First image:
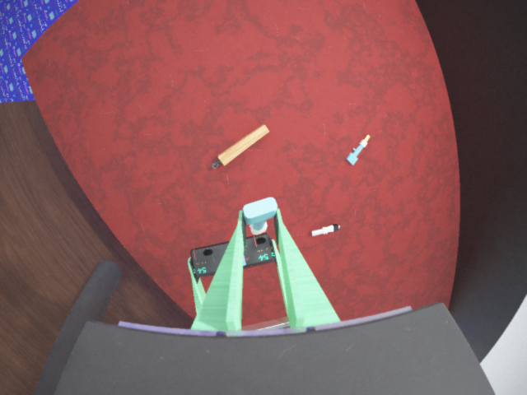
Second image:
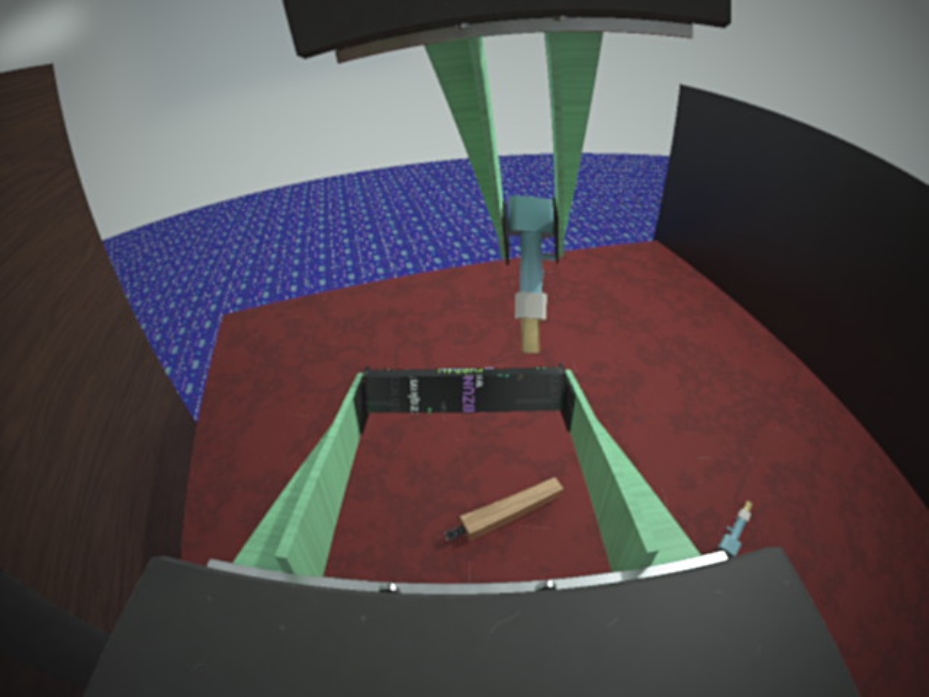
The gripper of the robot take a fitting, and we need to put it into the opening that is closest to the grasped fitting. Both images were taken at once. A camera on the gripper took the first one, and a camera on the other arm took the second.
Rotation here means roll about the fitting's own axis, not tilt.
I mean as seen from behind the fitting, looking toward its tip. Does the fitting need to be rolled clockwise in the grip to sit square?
Yes

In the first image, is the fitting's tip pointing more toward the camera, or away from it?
Away
